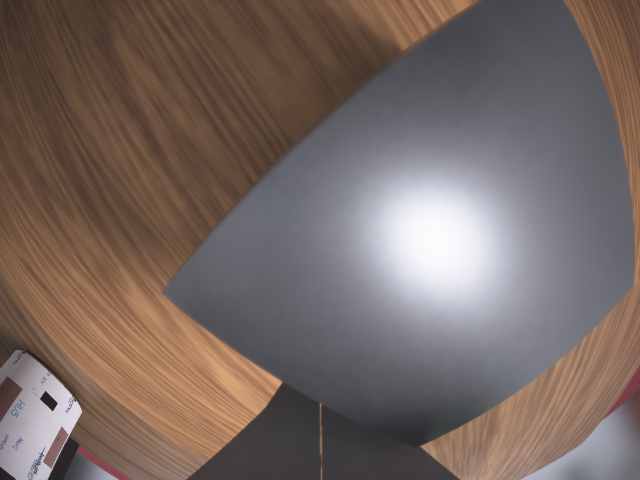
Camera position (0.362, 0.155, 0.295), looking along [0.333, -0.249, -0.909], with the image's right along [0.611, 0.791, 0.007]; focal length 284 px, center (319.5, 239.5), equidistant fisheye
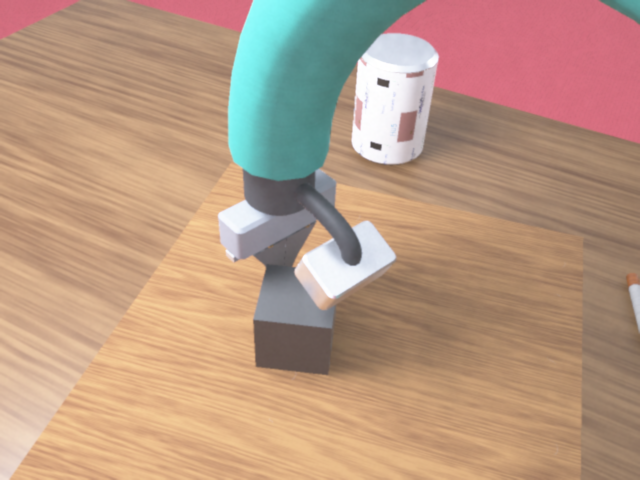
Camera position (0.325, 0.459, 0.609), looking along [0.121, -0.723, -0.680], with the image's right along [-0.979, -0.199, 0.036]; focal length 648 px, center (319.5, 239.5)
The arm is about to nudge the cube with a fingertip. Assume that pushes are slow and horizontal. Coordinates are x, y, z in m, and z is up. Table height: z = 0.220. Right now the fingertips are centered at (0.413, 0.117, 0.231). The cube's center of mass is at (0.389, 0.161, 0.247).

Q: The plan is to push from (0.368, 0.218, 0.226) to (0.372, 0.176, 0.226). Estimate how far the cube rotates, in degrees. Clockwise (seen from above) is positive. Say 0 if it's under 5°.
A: -35
